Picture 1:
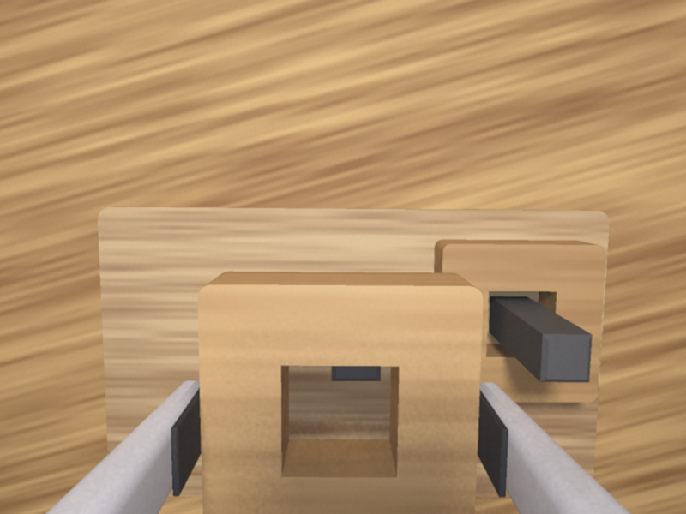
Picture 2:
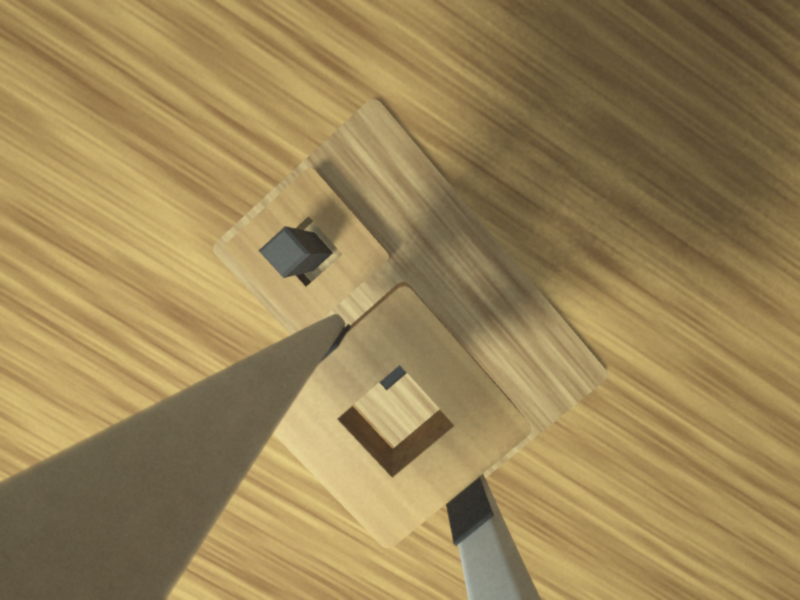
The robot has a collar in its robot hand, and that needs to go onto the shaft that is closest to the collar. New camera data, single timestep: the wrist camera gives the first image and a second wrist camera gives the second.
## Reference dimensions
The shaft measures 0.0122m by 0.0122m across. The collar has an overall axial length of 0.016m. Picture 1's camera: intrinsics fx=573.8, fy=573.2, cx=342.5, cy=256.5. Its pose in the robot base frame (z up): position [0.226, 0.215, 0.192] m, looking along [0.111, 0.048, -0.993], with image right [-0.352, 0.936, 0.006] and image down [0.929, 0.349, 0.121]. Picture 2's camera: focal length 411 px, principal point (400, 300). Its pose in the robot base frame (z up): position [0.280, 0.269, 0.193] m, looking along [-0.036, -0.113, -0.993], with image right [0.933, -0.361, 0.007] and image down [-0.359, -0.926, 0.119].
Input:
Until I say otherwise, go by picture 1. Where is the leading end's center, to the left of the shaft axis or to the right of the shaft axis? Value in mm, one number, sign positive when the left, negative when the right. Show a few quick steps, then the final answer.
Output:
Leading end at (339, 390), shaft at (356, 358)
Gap along the axis ≈ 22.3 mm
Pushed straight on, it lands at (339, 358)
Its miss has a component of 16.8 px to the left
Scale that way ≈ 4.11 px/mm
Offset = 16.8 / 4.11 = 4.1 mm
Final answer: 4.1
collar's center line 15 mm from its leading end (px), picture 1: (339, 420)
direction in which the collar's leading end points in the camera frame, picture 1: [-0.01, -0.12, 0.99]
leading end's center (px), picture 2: (395, 399)
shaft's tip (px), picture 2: (388, 367)
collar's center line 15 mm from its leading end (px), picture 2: (395, 421)
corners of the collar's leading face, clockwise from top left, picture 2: (273, 392), (403, 278), (517, 406), (388, 513)
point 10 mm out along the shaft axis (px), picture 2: (387, 376)
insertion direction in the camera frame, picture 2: [-0.01, -0.12, 0.99]
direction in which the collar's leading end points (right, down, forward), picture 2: [-0.01, -0.12, 0.99]
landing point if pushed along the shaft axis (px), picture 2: (396, 376)

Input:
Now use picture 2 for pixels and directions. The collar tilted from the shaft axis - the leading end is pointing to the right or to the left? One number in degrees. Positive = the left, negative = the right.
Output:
0
